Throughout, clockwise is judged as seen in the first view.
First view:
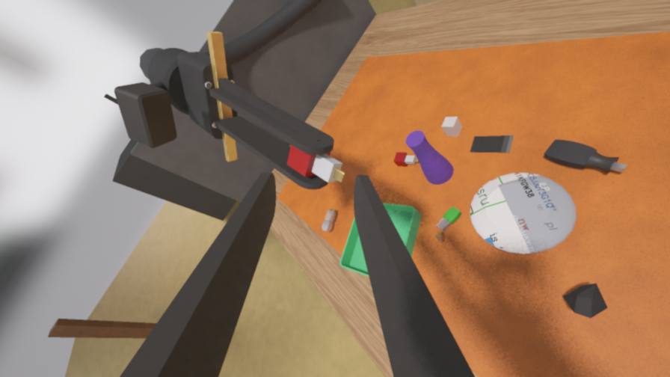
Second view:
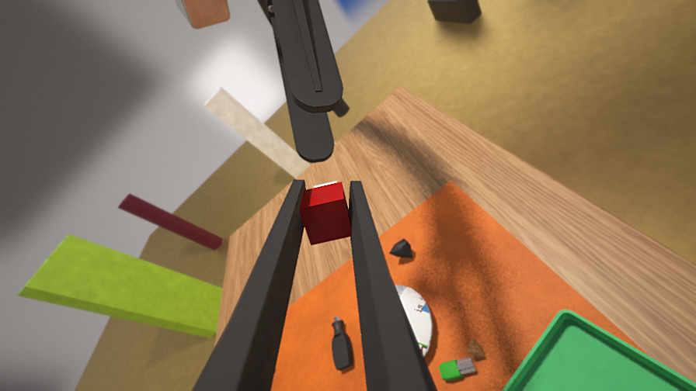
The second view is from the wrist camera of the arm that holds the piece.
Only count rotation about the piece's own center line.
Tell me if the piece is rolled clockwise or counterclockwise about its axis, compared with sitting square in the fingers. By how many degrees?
Clockwise, 15°
